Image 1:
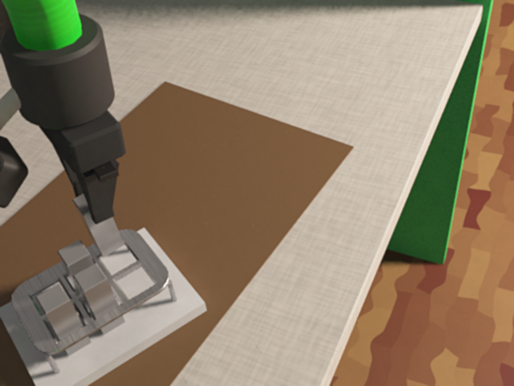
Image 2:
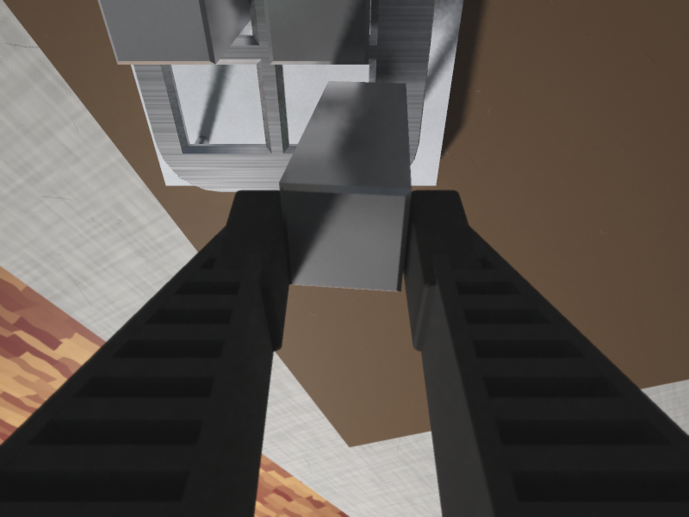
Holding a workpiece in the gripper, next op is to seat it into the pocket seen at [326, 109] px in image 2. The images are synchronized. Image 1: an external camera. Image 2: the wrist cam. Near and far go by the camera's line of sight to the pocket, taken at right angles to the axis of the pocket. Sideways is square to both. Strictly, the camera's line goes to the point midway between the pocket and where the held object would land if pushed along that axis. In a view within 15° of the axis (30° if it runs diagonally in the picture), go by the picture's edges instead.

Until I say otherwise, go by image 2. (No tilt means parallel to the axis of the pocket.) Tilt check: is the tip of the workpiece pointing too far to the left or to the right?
right

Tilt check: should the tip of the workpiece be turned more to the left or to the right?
left

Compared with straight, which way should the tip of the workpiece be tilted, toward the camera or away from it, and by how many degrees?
Toward the camera, 3°

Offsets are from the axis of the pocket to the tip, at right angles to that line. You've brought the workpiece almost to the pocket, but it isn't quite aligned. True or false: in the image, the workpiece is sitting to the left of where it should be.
False

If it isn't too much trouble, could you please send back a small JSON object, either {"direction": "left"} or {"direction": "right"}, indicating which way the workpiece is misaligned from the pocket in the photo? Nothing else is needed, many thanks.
{"direction": "right"}

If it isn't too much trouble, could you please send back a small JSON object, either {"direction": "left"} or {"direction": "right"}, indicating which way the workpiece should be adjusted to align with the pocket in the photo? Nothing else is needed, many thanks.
{"direction": "left"}
